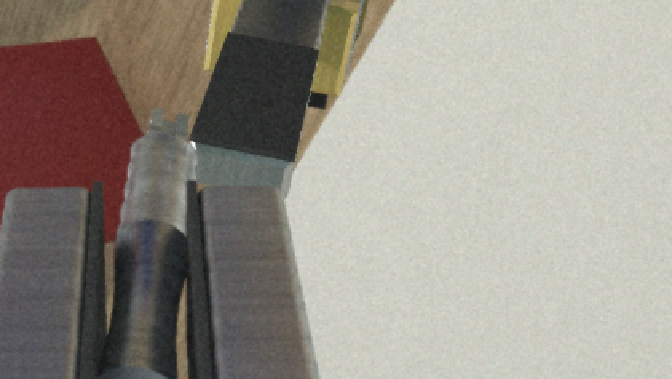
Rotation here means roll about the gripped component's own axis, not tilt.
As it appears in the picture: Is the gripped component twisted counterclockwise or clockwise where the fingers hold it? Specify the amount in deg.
11° clockwise
